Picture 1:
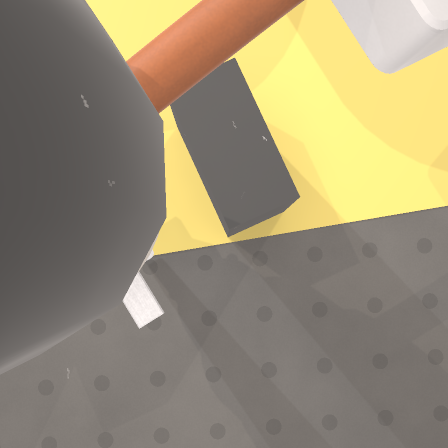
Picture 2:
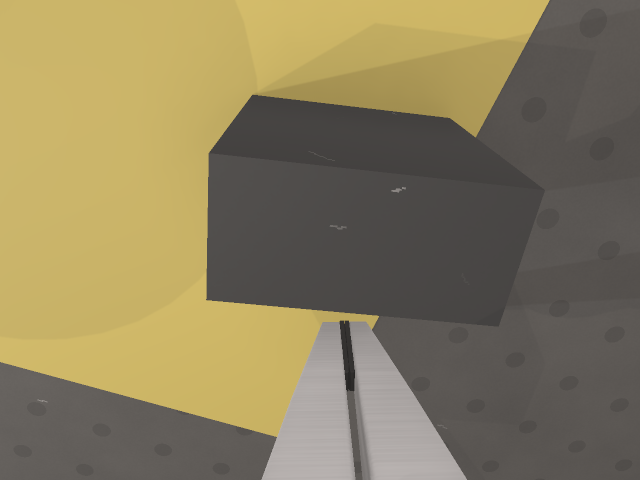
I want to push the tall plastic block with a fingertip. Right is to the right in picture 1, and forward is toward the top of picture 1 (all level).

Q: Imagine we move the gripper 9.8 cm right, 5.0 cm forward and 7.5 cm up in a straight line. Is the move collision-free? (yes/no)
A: no
